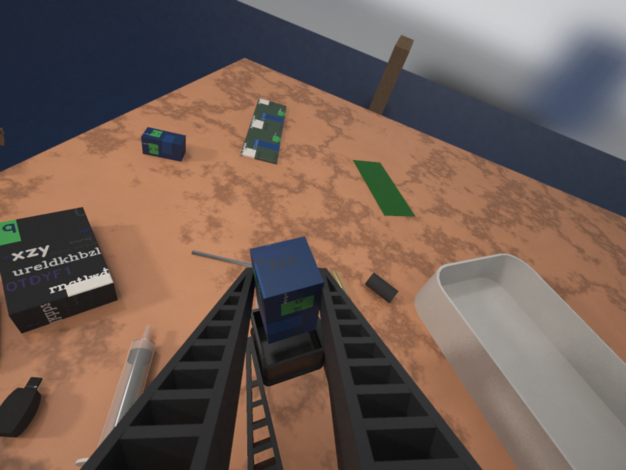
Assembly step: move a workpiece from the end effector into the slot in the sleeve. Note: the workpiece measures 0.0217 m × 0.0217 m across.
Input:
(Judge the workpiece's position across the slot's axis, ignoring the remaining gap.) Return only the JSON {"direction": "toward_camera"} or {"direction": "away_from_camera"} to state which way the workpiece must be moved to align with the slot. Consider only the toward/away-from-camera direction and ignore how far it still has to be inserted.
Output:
{"direction": "toward_camera"}
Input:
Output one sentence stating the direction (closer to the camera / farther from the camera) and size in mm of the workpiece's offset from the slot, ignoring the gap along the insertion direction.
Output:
The workpiece is 2 mm farther from the camera.
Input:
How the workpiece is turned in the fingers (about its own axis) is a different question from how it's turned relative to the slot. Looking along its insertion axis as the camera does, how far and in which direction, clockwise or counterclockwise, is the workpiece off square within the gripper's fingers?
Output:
It's 17° counterclockwise off square in the fingers.
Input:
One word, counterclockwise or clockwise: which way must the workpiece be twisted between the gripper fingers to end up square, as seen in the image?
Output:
clockwise
